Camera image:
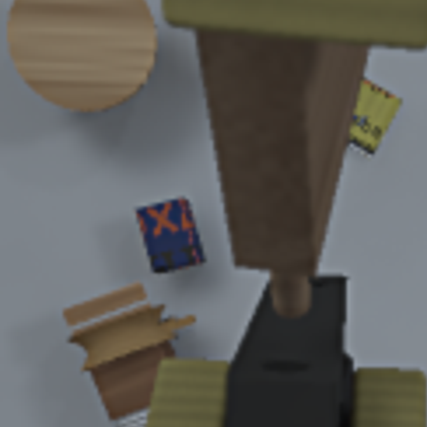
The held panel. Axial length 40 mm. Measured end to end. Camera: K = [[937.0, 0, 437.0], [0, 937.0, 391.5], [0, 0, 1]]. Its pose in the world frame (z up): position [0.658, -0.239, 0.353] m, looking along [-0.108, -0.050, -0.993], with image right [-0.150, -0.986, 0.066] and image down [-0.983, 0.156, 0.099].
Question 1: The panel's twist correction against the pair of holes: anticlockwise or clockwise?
The twist correction is anticlockwise.
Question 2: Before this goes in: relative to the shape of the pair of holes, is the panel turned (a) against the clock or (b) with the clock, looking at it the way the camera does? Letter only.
b
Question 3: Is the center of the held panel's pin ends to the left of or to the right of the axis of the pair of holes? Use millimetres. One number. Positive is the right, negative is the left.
+2.6
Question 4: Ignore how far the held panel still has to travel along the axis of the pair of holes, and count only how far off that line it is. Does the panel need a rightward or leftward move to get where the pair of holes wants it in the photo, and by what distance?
Leftward, 2.6 mm
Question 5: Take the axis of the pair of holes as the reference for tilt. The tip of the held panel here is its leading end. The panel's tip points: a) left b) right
b
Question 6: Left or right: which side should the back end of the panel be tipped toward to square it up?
Right
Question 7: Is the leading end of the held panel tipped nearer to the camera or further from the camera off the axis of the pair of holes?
further
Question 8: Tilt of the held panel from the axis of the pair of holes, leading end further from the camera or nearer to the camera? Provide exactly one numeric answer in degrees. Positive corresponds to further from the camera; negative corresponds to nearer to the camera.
+36.8
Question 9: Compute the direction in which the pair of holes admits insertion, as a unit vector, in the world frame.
[-0.95, 0.20, -0.24]
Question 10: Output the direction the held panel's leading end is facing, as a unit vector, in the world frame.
[-0.62, 0.11, -0.78]
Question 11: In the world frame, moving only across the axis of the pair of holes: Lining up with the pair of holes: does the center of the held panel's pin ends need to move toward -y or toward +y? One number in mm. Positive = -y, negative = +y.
-2.6
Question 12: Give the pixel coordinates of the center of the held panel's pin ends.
(322, 184)
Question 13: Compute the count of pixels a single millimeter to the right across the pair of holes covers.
7.9
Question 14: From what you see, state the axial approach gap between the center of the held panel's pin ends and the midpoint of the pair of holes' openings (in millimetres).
16.7 mm
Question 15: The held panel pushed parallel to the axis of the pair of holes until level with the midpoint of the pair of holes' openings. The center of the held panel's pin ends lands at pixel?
(318, 316)
